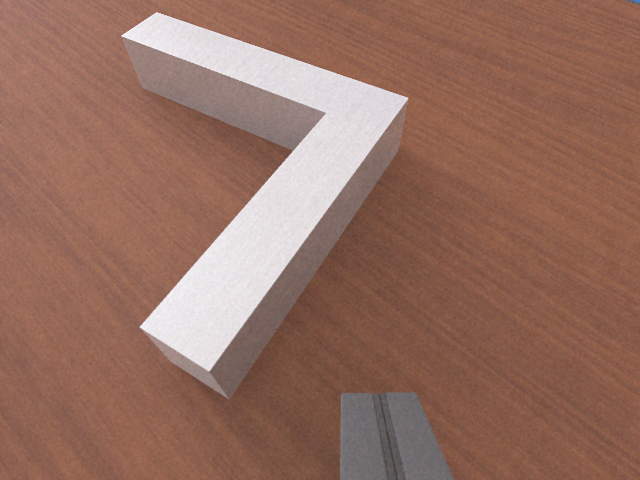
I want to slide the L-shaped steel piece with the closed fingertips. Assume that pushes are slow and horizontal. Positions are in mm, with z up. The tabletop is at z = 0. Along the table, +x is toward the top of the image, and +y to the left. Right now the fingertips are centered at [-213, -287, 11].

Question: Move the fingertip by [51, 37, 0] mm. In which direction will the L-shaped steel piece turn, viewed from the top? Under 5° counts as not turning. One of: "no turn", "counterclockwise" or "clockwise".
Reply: clockwise

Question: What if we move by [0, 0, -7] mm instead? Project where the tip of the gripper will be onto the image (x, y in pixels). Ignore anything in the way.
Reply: [375, 434]

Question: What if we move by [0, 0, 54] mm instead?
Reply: [410, 364]

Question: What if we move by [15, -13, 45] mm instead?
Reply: [461, 303]
